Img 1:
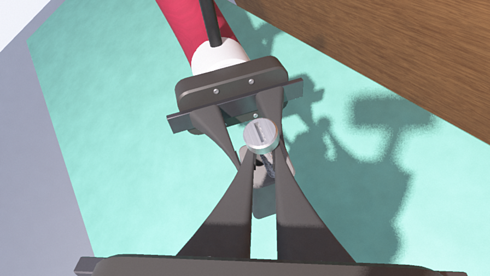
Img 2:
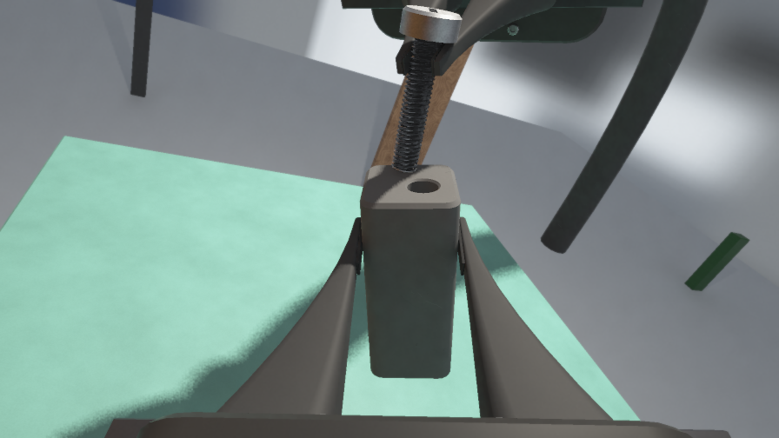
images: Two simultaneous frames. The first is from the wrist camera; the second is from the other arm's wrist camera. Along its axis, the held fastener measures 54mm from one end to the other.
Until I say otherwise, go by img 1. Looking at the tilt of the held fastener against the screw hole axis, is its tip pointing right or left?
Right
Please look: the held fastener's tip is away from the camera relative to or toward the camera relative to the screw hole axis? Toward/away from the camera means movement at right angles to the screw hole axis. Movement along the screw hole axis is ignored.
Toward
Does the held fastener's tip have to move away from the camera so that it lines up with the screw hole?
Yes
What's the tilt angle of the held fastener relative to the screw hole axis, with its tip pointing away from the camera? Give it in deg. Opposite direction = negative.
2
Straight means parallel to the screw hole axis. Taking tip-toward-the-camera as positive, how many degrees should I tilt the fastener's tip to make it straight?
2 degrees
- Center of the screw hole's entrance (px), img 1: (258, 158)
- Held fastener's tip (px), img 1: (274, 171)
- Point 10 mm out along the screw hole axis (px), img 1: (258, 152)
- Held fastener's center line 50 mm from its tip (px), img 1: (261, 136)
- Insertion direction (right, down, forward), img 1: [0.06, 0.52, 0.85]
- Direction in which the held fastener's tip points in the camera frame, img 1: [0.23, 0.49, 0.84]
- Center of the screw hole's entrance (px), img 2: (422, 185)
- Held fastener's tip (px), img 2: (403, 167)
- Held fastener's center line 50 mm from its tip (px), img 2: (430, 25)
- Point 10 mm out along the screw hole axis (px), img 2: (423, 158)
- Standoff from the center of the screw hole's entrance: 1 mm
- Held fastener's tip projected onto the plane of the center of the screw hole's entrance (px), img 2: (403, 170)
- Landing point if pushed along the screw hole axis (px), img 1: (274, 172)
